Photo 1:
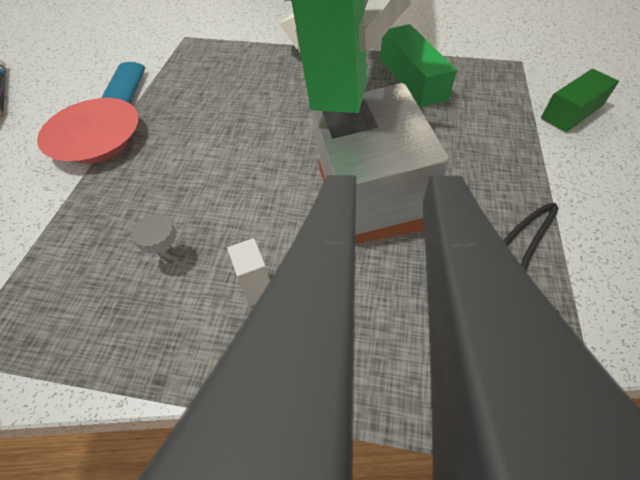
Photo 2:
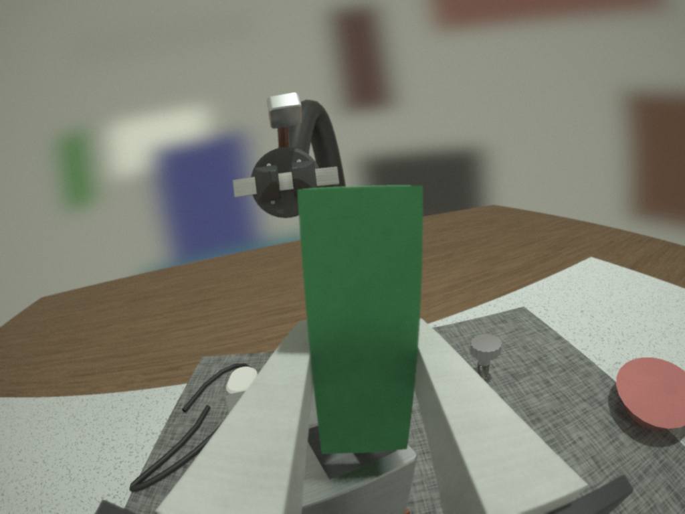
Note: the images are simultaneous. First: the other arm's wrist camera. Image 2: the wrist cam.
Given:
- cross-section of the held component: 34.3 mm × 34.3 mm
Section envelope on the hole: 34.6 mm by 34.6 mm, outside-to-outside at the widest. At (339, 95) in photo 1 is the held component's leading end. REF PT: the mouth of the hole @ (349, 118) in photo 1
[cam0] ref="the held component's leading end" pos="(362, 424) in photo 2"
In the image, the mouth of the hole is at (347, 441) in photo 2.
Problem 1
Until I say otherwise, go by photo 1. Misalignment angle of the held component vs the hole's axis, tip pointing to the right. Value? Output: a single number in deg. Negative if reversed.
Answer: 0
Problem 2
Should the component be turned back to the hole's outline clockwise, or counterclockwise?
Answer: counterclockwise
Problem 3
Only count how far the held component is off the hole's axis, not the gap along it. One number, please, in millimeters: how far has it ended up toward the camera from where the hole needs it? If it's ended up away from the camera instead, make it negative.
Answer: -5.4 mm
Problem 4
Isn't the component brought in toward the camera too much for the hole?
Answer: No
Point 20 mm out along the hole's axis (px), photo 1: (347, 95)
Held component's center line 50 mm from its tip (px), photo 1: (332, 26)
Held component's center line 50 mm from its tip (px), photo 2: (361, 326)
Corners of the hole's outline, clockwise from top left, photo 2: (301, 430), (361, 410), (397, 450), (329, 479)
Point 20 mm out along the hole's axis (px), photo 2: (345, 413)
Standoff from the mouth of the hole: 16.5 mm
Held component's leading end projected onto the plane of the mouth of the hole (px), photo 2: (362, 446)
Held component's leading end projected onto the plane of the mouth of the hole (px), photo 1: (340, 114)
